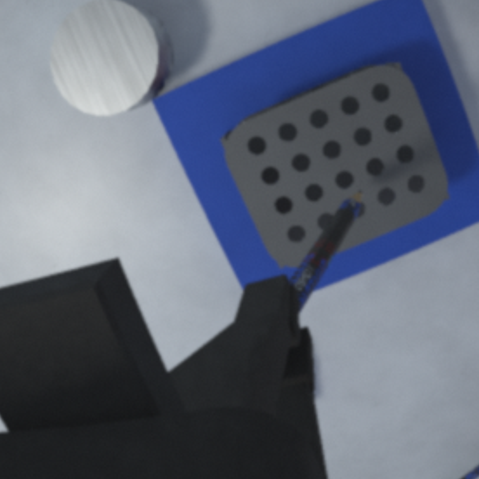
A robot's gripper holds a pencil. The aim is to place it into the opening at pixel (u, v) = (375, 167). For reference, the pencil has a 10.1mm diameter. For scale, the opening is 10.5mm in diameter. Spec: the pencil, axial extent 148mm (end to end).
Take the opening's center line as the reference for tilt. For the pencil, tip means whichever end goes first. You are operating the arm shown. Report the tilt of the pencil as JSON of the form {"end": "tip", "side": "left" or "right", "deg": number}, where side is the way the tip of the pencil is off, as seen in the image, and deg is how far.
{"end": "tip", "side": "right", "deg": 20}

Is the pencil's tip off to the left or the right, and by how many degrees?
The right, 20°

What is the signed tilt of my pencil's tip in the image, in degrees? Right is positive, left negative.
20°

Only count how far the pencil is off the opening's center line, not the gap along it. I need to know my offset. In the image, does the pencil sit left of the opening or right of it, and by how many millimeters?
Left of it, 9 mm

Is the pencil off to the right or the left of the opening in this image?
The left

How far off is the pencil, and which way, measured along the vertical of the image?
12 mm toward the bottom

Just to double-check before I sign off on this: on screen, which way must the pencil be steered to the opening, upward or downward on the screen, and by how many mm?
Upward, 12 mm

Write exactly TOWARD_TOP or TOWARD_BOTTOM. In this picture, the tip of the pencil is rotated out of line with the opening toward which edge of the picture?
TOWARD_TOP
